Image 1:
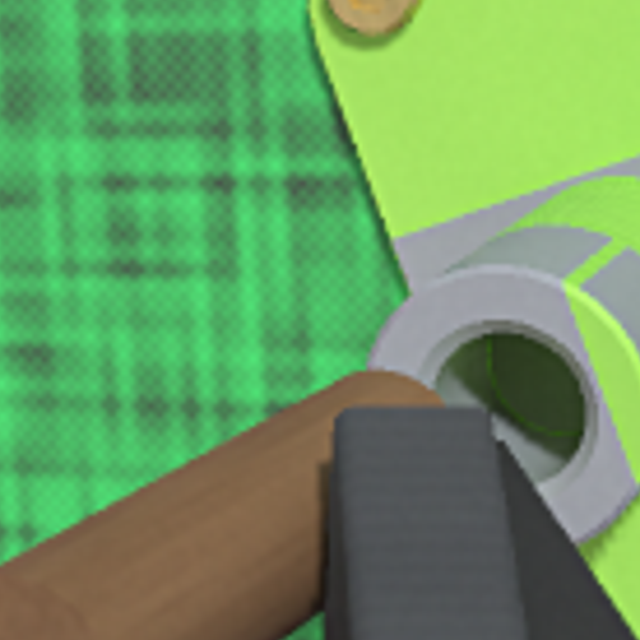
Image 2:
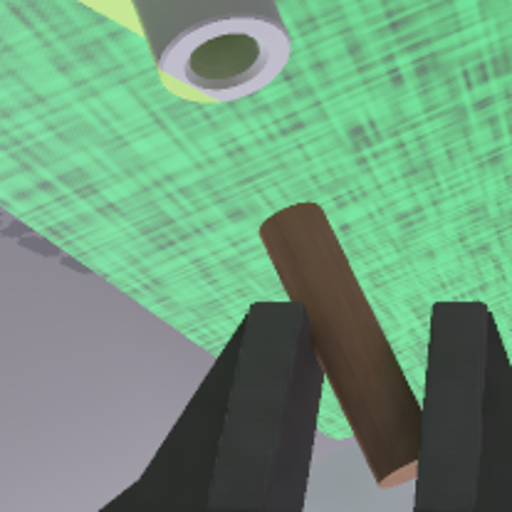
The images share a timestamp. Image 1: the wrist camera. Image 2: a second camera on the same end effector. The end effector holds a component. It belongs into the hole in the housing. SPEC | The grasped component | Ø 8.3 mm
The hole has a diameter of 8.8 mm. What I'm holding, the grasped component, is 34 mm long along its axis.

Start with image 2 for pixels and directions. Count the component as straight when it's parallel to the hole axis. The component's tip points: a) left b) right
a
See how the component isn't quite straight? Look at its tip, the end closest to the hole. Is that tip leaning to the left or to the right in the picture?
Left
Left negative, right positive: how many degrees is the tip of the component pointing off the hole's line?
-4°
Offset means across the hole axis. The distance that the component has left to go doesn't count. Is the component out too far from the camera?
Yes
